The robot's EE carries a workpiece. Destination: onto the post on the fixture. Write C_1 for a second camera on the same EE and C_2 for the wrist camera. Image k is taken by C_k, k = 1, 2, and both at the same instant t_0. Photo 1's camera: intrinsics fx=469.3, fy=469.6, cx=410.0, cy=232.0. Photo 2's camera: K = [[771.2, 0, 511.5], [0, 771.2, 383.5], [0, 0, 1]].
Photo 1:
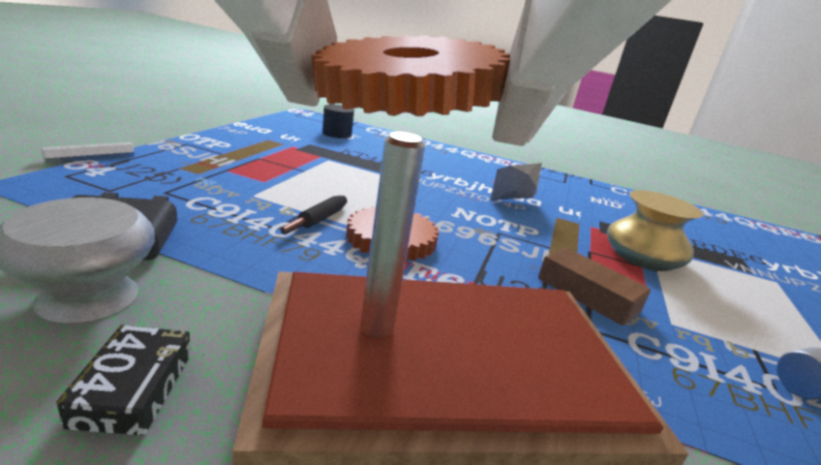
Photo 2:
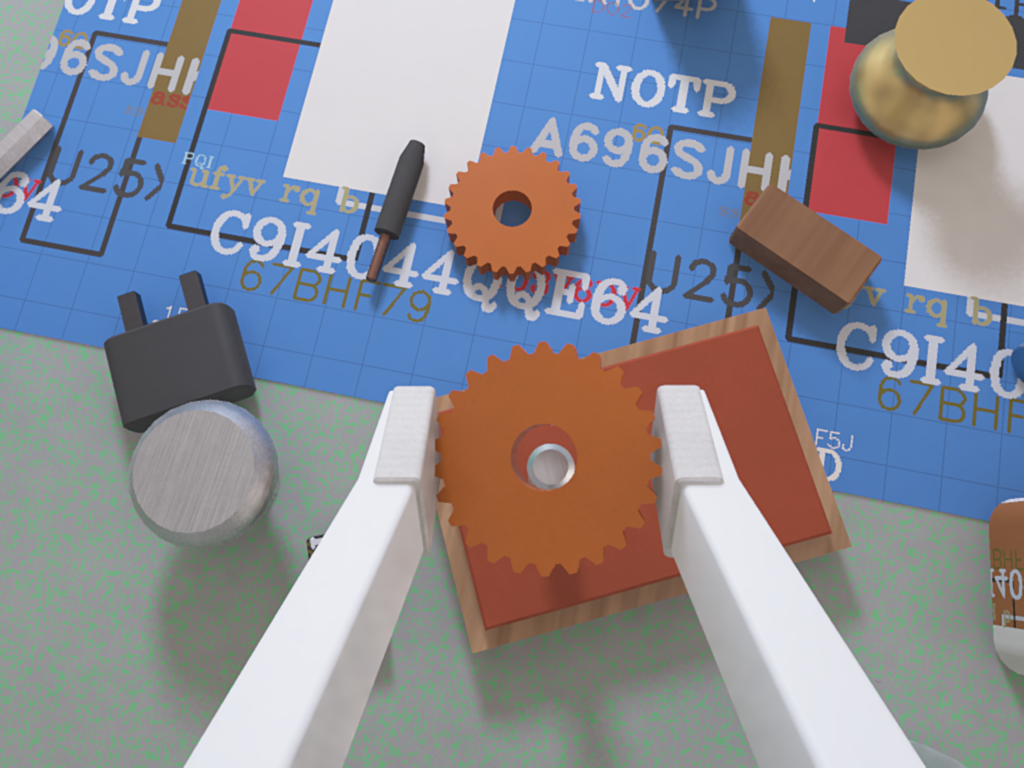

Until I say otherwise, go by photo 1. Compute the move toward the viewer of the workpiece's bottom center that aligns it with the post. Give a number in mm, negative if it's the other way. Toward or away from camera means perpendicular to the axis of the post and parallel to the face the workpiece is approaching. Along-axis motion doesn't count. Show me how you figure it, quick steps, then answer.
Bottom at (410, 86), post at (405, 136)
Gap along the axis ≈ 12.6 mm
Pushed straight on, it lands at (403, 135)
Its miss has a component of 0.8 px away from the viewer
Scale that way ≈ 0.96 px/mm
Offset = 0.8 / 0.96 = 0.8 mm
Answer: 0.8
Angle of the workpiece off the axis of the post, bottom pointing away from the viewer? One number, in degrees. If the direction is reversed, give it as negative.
6
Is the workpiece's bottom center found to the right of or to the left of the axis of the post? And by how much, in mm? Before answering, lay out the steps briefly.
Bottom at (410, 86), post at (405, 136)
Gap along the axis ≈ 12.6 mm
Pushed straight on, it lands at (403, 135)
Its miss has a component of 2.6 px to the left
Scale that way ≈ 3.82 px/mm
Offset = 2.6 / 3.82 = 0.7 mm
Answer: 0.7 mm left
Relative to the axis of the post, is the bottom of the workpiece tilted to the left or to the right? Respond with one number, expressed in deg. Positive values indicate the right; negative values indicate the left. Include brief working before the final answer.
Bottom at (410, 86)
10 mm back along its center line: (411, 44)
If it were straight, that would be at (417, 44)
The difference has a component of 5.8 px to the left
At about 4.16 px/mm, that's 5.8 / 4.16 = 1.4 mm
Its upper end leans asin(1.4 / 10) = 8° that way, so its bottom points to the right
Answer: 8
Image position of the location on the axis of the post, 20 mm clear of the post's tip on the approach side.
(418, 56)
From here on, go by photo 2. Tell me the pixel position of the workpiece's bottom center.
(548, 457)
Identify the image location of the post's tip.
(550, 466)
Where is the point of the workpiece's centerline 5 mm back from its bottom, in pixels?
(545, 457)
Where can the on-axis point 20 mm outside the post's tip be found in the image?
(552, 456)
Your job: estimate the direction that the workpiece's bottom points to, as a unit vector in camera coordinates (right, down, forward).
[0.16, 0.09, 0.98]
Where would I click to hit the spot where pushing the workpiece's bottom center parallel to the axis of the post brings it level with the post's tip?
(547, 463)
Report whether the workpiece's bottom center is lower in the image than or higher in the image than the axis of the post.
Higher
